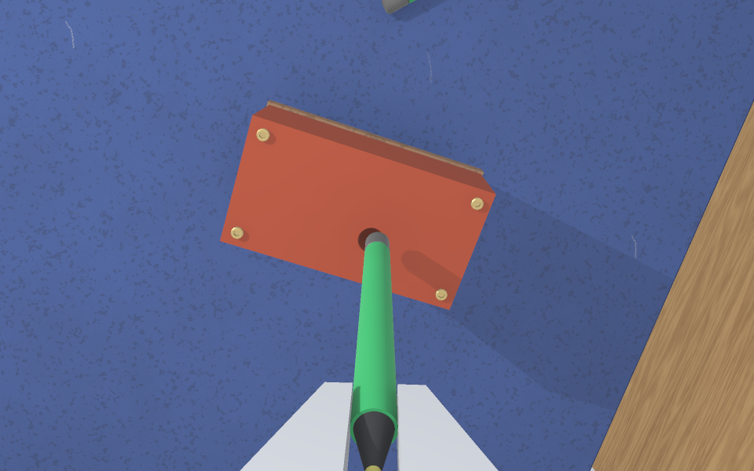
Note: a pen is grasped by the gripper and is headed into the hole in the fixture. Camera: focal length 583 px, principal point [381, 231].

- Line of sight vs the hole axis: 19.2°
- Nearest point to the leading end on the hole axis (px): [371, 246]
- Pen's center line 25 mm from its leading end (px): [377, 265]
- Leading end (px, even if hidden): [377, 242]

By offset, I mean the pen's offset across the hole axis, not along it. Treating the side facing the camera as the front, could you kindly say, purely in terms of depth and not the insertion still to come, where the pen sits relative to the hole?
In front of it
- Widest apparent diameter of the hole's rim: 26 px
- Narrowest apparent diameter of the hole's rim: 24 px
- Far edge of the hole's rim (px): [370, 252]
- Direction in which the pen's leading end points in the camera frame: [0.00, -0.28, 0.96]

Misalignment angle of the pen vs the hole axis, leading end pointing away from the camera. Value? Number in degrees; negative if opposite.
2.0

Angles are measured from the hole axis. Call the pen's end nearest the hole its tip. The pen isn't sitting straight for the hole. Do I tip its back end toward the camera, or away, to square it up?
Away

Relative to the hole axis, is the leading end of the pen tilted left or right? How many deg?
Right, 0.2°
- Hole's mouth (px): [371, 240]
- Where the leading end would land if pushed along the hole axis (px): [377, 237]
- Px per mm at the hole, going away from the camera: 2.5
